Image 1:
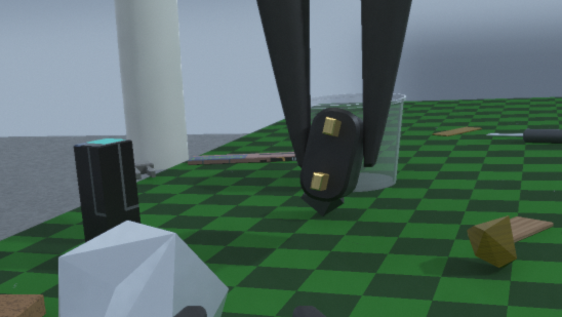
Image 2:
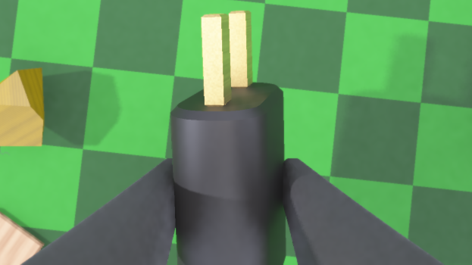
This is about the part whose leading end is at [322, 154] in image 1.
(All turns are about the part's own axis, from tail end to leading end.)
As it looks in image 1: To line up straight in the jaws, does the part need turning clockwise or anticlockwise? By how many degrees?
Anticlockwise, 14 degrees
